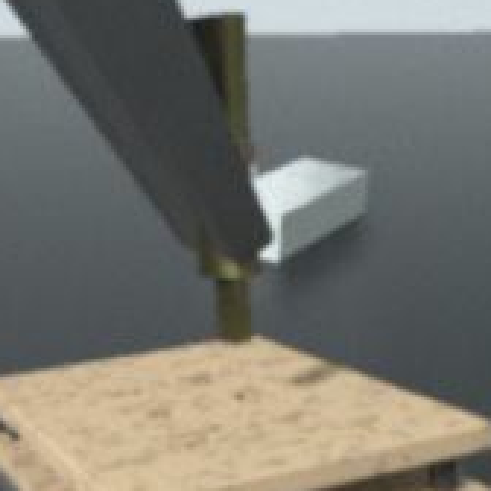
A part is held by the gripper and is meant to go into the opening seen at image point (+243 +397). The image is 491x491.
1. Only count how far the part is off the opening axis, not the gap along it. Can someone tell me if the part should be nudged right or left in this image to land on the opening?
It should be nudged right.

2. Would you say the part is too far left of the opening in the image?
Yes

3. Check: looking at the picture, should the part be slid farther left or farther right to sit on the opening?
Farther right

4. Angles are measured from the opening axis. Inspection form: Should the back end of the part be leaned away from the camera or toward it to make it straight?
The back end should be leaned 4.2° toward the camera.

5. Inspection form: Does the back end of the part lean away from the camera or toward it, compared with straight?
The back end leans 4.2° away from the camera.

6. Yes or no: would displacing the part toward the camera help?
No
